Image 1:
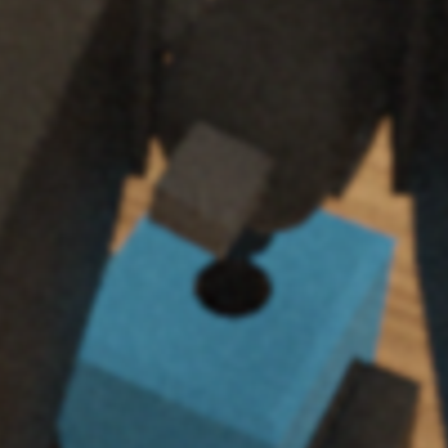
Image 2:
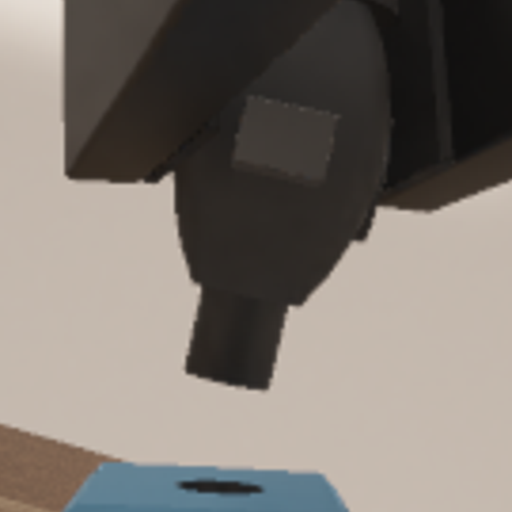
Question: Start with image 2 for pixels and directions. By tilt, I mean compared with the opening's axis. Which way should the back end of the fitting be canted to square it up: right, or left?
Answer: It should be canted left.
